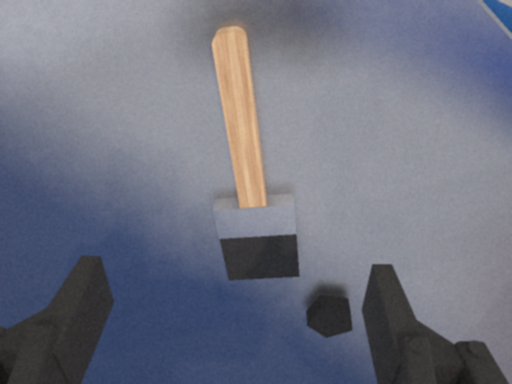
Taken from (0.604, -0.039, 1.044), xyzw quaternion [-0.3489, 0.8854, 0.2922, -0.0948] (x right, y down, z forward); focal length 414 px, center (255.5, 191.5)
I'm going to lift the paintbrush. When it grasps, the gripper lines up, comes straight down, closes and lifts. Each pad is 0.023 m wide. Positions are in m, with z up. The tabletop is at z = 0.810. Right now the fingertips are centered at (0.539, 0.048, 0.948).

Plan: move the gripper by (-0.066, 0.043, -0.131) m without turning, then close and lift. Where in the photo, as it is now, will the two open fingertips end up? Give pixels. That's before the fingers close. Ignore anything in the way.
(218, 214) and (344, 218)

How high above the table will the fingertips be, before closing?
0.007 m

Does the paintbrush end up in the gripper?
No.

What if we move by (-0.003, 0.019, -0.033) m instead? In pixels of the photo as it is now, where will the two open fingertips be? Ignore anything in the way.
(116, 248) and (321, 254)

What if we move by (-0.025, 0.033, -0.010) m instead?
(128, 329) and (339, 336)

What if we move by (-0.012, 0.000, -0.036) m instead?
(160, 230) and (369, 235)

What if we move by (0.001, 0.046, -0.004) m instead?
(51, 327) and (271, 334)

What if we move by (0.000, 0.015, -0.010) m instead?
(96, 279) and (331, 286)

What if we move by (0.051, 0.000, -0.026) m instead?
(4, 154) and (258, 160)

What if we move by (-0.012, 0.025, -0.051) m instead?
(137, 237) and (321, 242)
